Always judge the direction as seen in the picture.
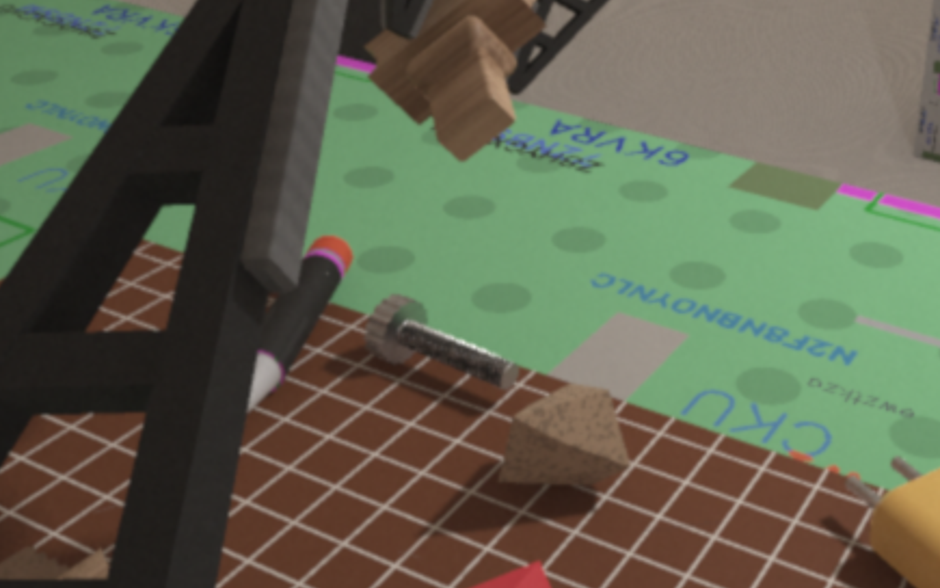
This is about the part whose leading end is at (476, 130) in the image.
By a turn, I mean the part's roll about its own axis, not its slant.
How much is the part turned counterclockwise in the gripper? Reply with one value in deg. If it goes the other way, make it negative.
-18.2
